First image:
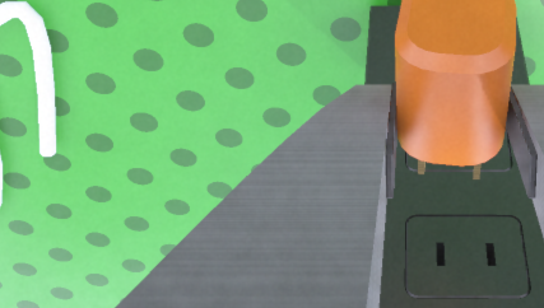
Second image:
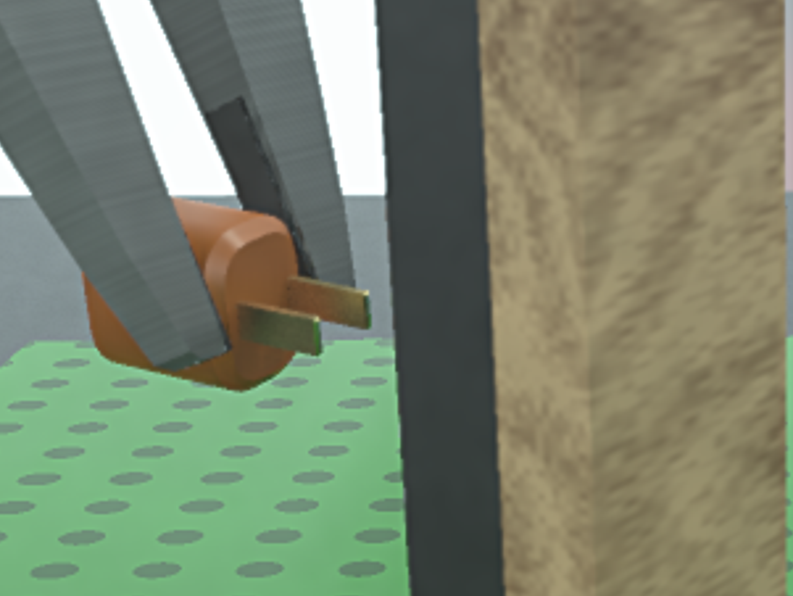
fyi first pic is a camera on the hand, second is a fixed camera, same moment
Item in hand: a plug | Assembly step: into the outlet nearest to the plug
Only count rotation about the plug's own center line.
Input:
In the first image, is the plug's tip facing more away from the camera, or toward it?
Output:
away
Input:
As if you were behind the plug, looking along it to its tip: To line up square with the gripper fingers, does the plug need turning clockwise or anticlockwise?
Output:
anticlockwise
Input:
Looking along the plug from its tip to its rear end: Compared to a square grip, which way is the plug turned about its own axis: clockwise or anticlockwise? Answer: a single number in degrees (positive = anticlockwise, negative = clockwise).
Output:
7
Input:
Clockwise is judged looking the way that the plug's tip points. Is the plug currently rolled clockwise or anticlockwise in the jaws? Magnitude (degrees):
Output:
7 degrees clockwise
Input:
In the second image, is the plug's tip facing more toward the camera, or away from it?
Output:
toward
